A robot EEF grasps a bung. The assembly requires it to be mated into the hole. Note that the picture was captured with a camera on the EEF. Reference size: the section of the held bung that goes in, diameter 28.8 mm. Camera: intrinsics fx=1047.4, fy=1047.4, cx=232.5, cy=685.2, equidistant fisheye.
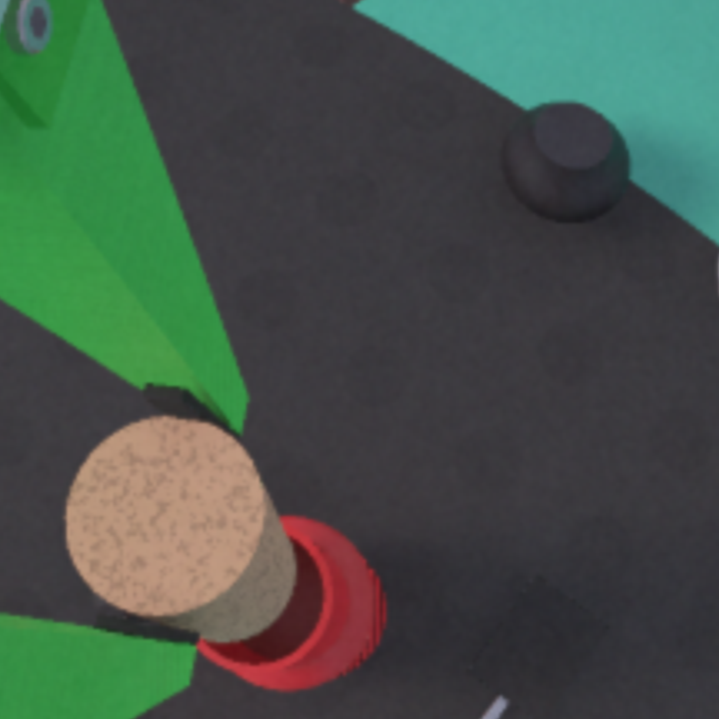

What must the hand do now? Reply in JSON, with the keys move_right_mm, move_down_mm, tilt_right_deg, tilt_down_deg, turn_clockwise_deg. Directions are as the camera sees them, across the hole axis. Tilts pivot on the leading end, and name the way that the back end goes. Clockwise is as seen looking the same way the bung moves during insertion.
{"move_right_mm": 1.4, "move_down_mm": 3.5, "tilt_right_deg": 1, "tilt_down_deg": 8, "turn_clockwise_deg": 0}
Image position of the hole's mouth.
(254, 595)
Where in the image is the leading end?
(225, 571)
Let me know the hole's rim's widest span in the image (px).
139 px
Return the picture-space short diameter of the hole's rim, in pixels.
137 px
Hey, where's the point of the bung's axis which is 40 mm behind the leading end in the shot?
(170, 520)
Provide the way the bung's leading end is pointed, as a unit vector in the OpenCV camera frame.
[0.20, 0.09, 0.98]
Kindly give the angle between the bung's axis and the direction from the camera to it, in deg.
16°
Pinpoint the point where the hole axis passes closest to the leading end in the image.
(232, 589)
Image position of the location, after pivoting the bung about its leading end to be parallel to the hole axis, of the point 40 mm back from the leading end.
(174, 555)
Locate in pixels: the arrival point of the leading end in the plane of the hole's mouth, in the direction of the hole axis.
(248, 578)
